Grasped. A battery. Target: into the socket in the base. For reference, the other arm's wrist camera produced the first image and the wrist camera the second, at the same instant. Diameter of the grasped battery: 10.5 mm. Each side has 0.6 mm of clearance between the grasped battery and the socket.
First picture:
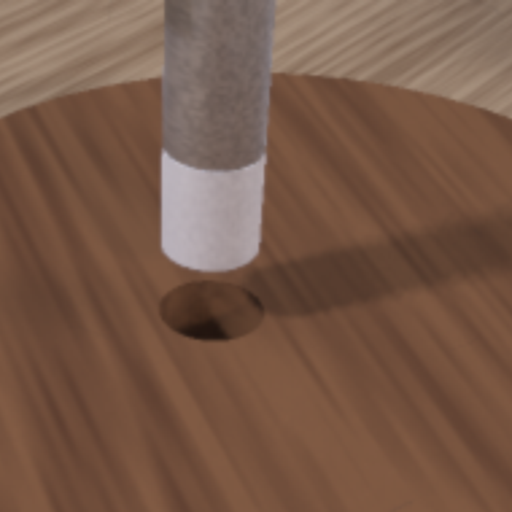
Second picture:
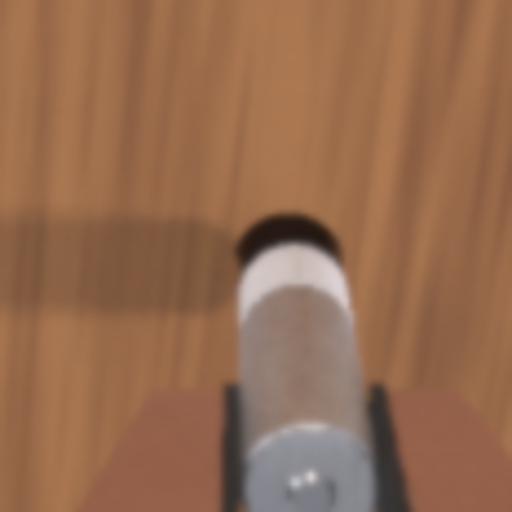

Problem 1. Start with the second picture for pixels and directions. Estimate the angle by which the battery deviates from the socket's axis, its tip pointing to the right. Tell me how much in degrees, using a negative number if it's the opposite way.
0
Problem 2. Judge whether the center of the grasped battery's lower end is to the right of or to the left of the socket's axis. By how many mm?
0 mm
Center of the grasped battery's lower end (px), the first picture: (210, 247)
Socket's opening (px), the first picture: (211, 310)
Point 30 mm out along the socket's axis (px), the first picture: (223, 45)
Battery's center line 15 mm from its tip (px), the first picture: (215, 115)
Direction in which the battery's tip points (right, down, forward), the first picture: [-0.05, 0.69, 0.73]
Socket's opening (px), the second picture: (288, 265)
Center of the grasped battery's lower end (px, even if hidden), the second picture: (293, 294)
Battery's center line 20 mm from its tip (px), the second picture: (299, 369)
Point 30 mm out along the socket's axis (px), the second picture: (297, 374)
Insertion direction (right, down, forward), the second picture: [0.00, -0.37, 0.93]
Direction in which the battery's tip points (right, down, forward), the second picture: [0.00, -0.37, 0.93]
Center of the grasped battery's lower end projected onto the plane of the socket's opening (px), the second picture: (290, 269)
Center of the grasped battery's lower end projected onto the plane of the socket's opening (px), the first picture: (207, 308)
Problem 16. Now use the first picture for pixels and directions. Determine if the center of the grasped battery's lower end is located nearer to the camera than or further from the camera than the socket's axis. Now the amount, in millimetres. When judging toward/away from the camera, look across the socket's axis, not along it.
0 mm
